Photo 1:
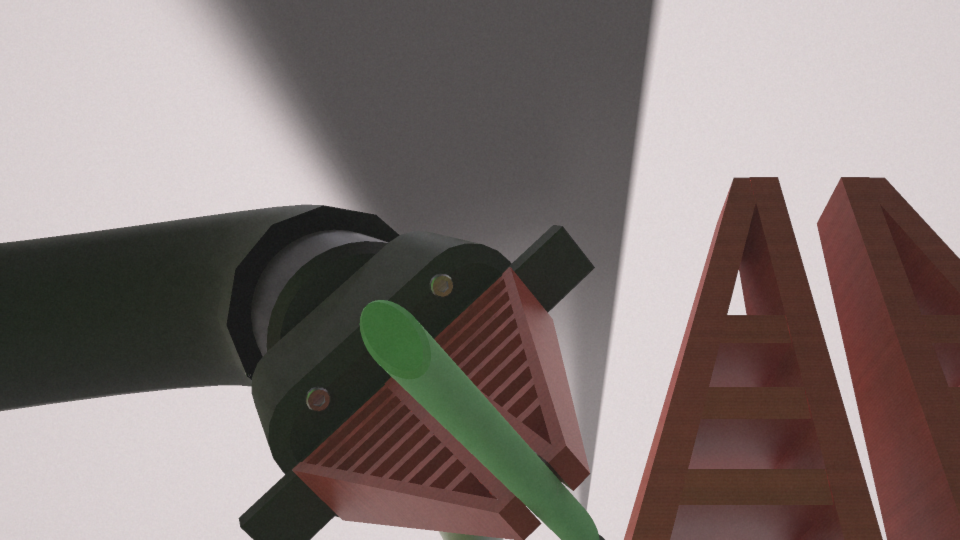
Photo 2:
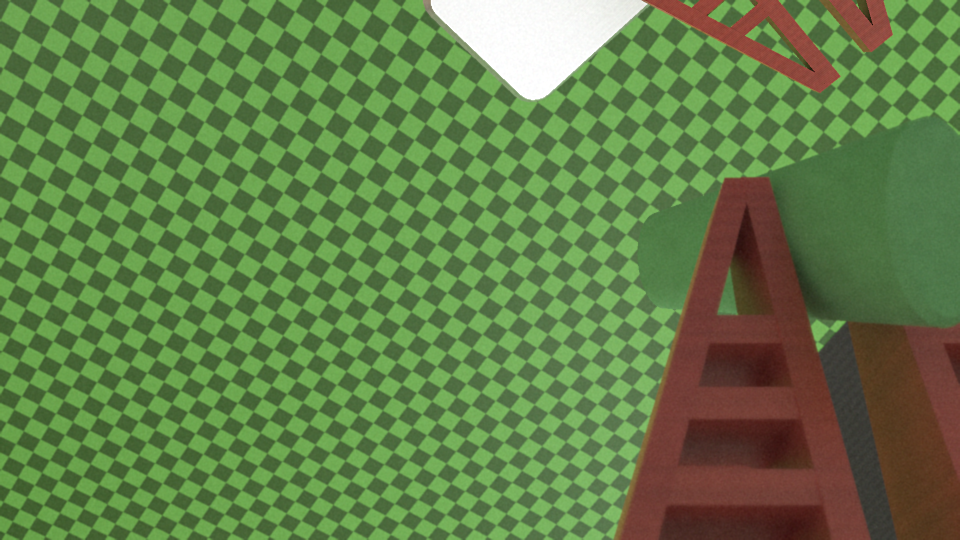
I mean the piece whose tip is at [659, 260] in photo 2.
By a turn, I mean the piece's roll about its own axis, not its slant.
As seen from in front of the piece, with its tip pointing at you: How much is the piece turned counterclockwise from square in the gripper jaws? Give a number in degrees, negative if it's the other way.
-5
